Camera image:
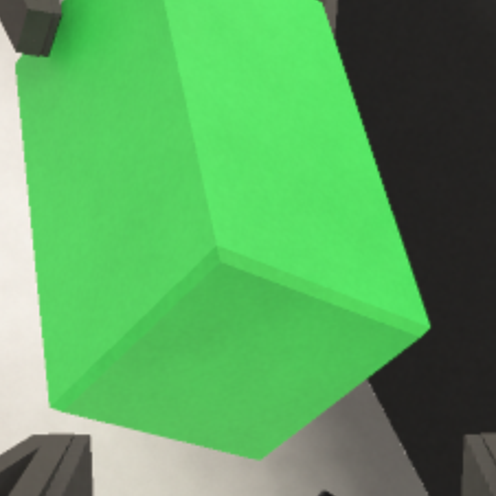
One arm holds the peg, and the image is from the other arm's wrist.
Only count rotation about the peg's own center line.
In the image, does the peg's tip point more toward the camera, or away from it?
Toward
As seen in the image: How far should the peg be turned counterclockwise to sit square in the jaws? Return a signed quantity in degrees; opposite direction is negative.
+17
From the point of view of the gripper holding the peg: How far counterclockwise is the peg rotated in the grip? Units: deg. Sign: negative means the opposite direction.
+17
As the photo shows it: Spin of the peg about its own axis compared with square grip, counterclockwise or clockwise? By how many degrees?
17° clockwise
